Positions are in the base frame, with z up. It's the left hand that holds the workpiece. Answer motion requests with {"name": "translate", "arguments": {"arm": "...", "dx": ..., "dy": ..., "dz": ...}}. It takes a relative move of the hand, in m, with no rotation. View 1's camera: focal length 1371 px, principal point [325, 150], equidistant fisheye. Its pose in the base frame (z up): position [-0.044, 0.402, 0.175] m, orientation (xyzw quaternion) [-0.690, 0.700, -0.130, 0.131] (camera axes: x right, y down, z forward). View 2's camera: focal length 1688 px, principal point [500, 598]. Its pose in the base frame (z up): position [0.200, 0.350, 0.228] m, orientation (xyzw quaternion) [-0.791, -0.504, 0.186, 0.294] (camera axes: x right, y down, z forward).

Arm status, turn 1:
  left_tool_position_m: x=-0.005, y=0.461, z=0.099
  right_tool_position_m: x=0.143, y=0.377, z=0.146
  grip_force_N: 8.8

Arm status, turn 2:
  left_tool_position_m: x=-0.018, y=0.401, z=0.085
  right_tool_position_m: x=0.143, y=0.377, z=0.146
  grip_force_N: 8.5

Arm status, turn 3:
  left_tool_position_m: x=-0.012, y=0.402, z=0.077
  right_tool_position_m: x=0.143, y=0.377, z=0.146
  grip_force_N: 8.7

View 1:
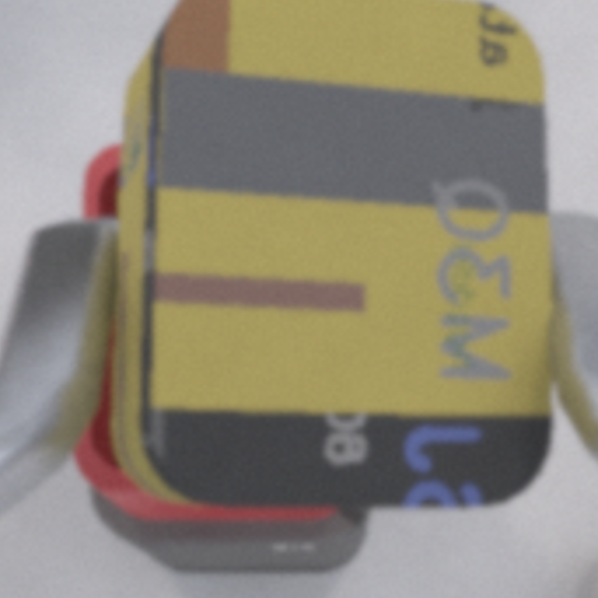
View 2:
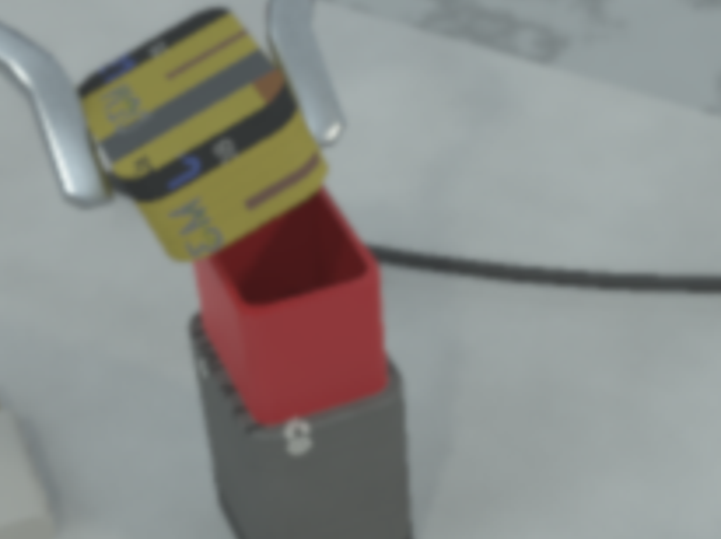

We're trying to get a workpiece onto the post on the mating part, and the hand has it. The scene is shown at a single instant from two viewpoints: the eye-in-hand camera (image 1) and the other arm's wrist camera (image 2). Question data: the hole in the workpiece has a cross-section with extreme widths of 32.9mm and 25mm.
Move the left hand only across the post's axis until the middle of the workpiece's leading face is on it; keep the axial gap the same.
{"name": "translate", "arguments": {"arm": "left", "dx": 0.001, "dy": 0.007, "dz": 0.000}}
